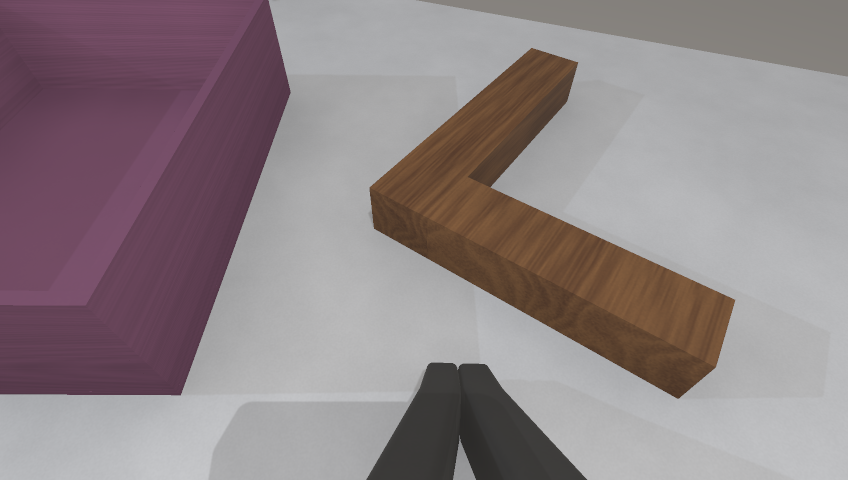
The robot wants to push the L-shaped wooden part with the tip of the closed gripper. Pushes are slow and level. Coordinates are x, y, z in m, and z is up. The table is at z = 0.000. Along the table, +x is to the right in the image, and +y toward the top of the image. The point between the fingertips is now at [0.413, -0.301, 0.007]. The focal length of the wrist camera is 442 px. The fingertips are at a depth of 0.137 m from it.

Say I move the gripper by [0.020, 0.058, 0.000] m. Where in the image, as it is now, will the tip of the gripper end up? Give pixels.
[501, 247]

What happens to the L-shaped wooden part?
It slides along with almost no turn.
